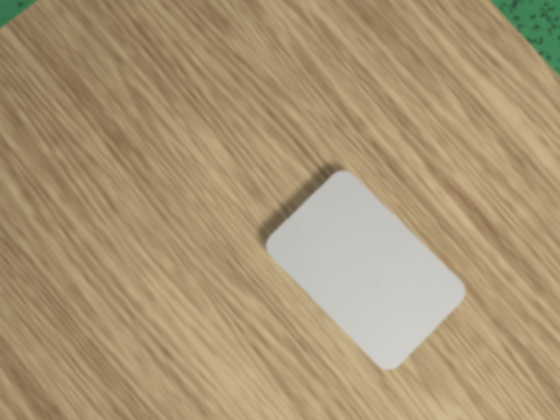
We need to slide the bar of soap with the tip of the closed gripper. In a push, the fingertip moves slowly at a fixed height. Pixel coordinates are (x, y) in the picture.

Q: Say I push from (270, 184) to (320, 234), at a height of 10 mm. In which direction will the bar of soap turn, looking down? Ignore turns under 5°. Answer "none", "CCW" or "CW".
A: none
